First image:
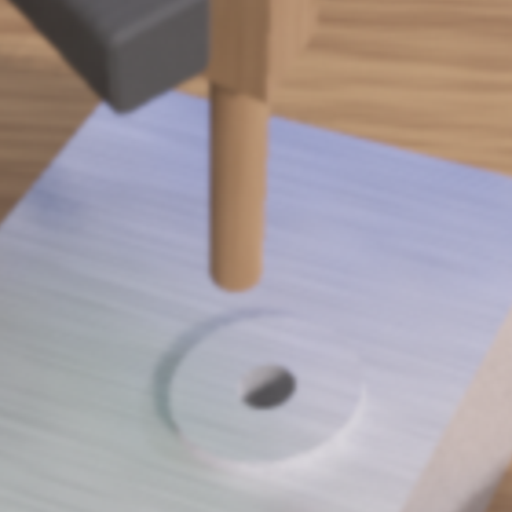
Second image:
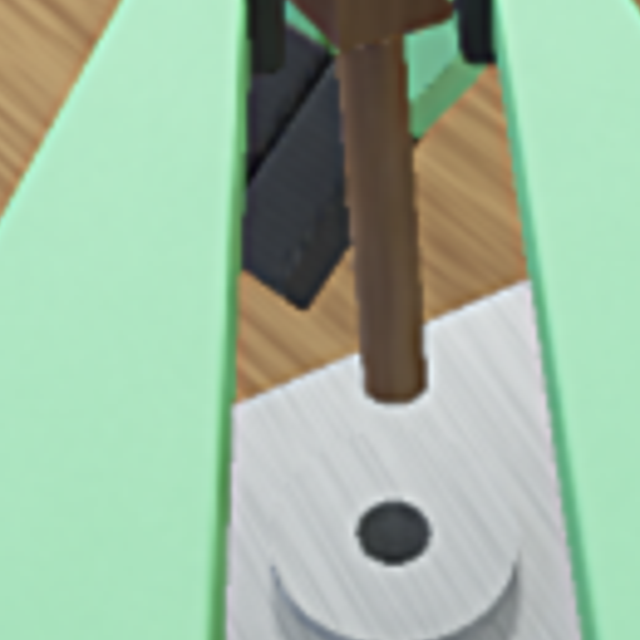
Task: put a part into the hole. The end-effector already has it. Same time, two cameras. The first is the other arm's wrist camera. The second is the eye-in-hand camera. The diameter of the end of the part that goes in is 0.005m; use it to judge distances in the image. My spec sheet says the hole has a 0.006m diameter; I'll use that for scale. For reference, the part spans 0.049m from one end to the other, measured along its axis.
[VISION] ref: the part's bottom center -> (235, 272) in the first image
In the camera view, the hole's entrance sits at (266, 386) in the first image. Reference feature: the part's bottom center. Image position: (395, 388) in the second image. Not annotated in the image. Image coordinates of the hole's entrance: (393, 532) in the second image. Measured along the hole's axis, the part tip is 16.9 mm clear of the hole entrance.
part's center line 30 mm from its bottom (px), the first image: (240, 60)
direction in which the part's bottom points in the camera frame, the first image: [-0.16, 0.51, 0.84]
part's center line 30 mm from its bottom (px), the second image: (370, 31)
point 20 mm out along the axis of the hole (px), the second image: (382, 360)
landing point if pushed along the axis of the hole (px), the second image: (404, 532)
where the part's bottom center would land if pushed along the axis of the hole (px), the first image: (259, 390)
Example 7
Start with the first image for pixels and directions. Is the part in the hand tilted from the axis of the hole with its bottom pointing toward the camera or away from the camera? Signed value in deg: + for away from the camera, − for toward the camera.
12
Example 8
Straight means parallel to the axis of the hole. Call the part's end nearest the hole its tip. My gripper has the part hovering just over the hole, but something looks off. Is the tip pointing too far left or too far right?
Too far left.
